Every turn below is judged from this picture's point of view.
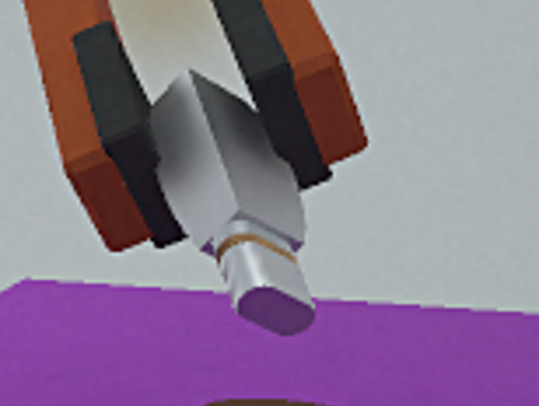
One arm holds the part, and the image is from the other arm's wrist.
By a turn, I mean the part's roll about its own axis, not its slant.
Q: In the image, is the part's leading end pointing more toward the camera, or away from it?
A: toward

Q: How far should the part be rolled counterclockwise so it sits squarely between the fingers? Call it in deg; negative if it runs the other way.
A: -30

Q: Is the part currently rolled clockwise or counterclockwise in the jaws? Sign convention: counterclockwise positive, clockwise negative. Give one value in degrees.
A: 30
